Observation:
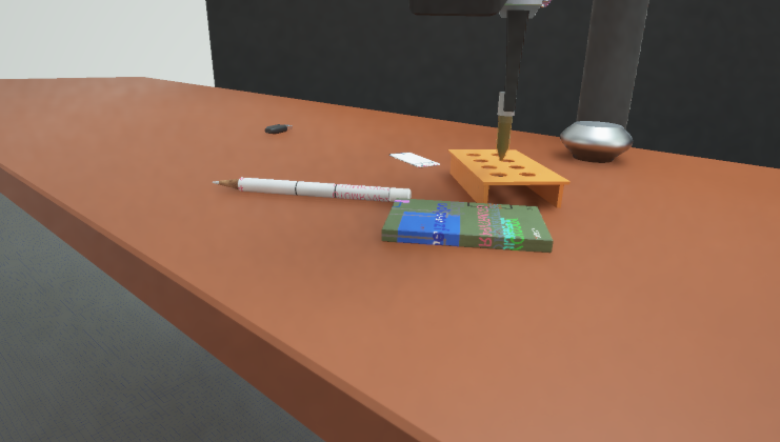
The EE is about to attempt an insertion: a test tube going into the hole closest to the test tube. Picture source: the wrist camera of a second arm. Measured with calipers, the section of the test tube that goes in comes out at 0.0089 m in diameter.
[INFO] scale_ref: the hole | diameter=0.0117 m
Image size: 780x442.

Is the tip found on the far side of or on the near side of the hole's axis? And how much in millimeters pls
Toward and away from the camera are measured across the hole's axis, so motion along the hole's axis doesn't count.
Unclear from this view: somewhere between 4.0 mm to the near side and 9.0 mm to the far side. A closer look or another angle would help.
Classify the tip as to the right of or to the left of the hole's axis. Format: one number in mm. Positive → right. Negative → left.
1.2
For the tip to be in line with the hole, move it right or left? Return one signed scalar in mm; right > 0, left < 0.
-1.2
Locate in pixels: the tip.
(501, 160)
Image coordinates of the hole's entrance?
(498, 174)
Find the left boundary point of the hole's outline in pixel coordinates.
(489, 173)
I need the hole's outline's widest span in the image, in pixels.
17 px
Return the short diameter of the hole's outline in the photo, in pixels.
4 px
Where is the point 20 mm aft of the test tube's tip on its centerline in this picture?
(504, 130)
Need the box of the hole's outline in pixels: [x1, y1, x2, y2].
[489, 172, 506, 176]
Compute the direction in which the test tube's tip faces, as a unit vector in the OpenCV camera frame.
[-0.04, 0.94, 0.34]
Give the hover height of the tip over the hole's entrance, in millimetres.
9.4 mm
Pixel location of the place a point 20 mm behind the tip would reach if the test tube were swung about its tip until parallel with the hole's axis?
(504, 130)
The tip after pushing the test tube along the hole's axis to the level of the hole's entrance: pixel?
(499, 174)
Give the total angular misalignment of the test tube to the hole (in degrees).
0.0°
